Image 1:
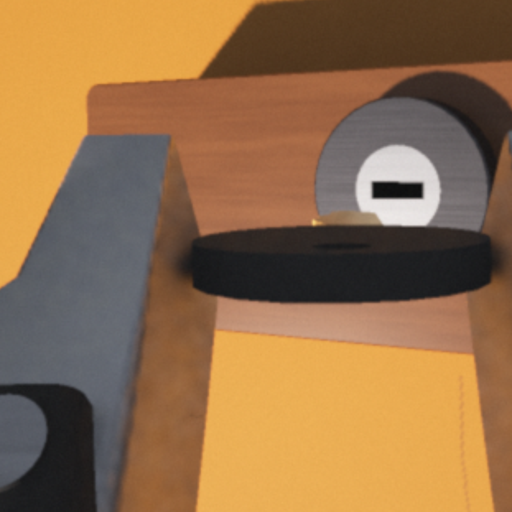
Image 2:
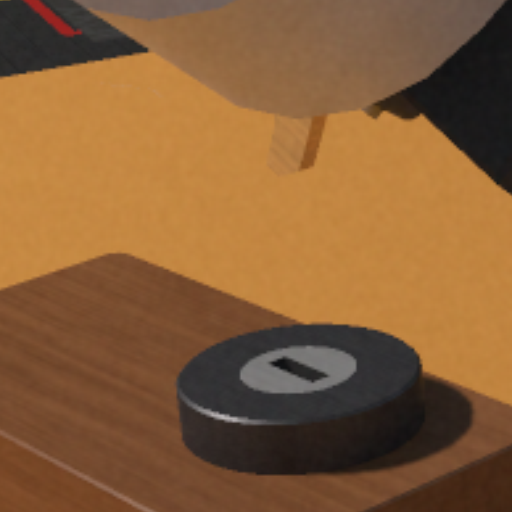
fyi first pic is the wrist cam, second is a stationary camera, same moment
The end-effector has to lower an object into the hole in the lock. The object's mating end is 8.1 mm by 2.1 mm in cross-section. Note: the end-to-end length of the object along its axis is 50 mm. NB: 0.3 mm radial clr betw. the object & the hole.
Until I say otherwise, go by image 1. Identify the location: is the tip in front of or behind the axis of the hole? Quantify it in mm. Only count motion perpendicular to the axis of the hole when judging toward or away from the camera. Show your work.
Image 1: tip at (341, 219), hole at (397, 190)
Image 2: tip at (279, 168), hole at (298, 369)
Let g be the gap along the axis, d the offset away from image 1's camera, and s the offset downward in image 1
s ≈ 2.7 mm
In image 1 it looks 7.4 mm out along the axis: 0.37 g + 0.93 d - 0.03 s = 7.4
In image 2 it looks 23.0 mm out along the axis: 0.92 g + 0.27 d - 0.28 s = 23.0
Solving: g = 26.6 mm, d = -2.5 mm
Answer: In front, 2.5 mm
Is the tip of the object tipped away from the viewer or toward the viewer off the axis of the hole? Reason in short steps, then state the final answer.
Tip at (341, 219)
30 mm back along its center line: (342, 245)
If it were straight, that would be at (198, 248)
The difference has a component of 124.7 px toward the viewer
At about 9.69 px/mm, that's 124.7 / 9.69 = 12.9 mm
Its back end leans asin(12.9 / 30) = 25° that way, so its tip points away from the viewer
Answer: Away
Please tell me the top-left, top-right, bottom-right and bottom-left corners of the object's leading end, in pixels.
(331, 211), (351, 210), (351, 227), (332, 228)
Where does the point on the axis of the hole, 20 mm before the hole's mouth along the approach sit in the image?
(342, 198)
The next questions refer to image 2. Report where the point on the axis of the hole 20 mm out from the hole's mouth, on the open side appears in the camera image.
(283, 212)
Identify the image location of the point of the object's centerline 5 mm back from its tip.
(288, 133)
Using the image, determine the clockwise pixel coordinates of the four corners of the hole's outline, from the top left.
(267, 363), (285, 356), (330, 375), (312, 383)
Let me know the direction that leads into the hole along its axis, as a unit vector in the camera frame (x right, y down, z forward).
[0.07, 0.90, 0.42]
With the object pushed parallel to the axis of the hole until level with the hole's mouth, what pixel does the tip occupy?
(299, 382)
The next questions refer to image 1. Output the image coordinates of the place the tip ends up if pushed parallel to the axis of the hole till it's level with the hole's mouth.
(415, 204)
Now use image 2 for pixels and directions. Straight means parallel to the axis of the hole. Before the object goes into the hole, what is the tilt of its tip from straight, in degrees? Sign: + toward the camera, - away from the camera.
-21°
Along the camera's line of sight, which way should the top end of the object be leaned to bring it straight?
Away from the camera
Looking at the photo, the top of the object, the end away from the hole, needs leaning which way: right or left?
left
